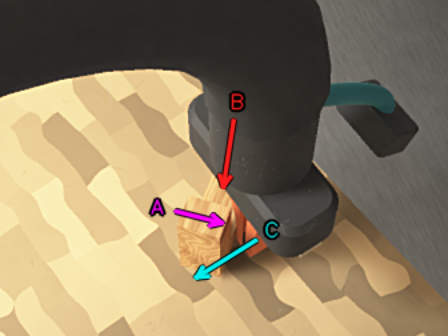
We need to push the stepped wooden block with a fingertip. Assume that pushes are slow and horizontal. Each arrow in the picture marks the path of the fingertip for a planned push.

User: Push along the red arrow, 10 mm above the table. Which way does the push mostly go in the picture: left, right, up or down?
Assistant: down

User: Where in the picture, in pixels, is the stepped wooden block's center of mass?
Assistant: [212, 225]

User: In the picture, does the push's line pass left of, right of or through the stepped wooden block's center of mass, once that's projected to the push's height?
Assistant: Through it

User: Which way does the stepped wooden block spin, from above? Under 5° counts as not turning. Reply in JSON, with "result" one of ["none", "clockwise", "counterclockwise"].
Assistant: {"result": "none"}
